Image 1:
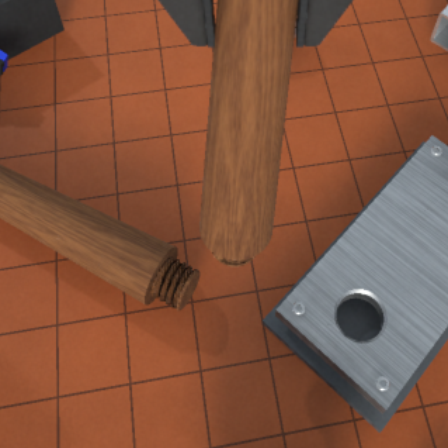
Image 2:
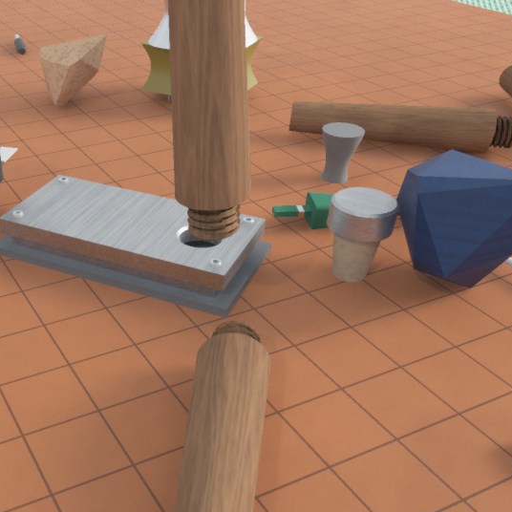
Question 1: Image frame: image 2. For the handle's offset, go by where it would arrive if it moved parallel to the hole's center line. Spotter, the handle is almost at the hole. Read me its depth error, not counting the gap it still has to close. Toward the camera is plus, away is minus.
+45.4 mm
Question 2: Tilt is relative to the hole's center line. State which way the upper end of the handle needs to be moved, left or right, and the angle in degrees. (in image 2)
Right, 6 degrees
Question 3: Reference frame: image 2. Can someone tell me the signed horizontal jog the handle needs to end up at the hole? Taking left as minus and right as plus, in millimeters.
-4.4 mm
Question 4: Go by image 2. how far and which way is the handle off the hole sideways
4.4 mm right
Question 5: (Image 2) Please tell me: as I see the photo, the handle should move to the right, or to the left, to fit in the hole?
To the left
